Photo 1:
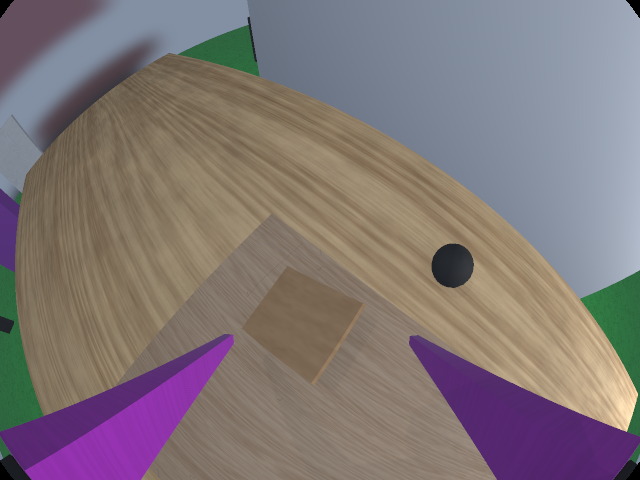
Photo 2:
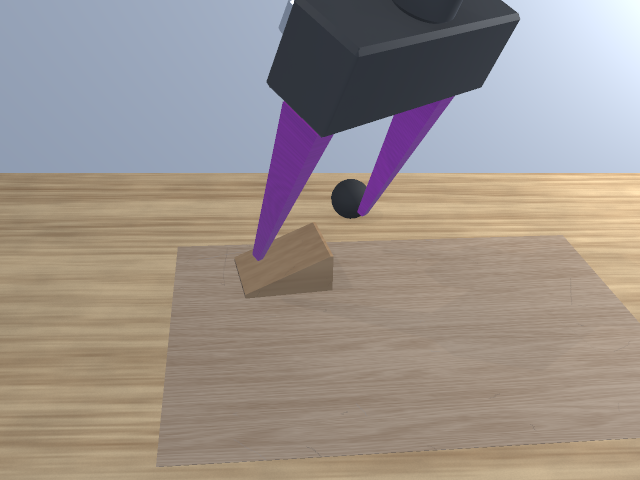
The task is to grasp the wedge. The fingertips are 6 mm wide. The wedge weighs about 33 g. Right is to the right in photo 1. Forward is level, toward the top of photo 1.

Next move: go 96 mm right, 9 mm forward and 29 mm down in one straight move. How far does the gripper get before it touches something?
About 45 mm
